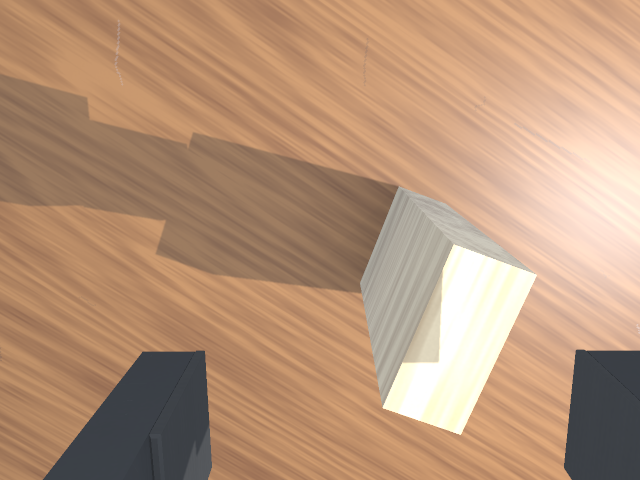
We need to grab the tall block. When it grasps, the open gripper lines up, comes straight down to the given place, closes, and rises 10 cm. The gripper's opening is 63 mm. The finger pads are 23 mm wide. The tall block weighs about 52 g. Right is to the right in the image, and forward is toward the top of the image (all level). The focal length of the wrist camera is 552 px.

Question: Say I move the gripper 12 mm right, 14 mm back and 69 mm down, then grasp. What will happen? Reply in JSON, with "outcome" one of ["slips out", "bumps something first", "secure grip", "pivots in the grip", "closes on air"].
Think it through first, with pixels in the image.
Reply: Open fingertips: (297, 331) and (505, 330)
Their height above the table: 62 mm
Way in: clear.
The fingers overlap it by 37 mm from their tips.
Width at the pads: 27 mm
Once gripped, the pads press on it head-on.
Weight: about 52 g
Center of mass: (422, 280), 14 mm horizontally from the middle of where it's gripped
The pads can hold that.
Answer: {"outcome": "secure grip"}
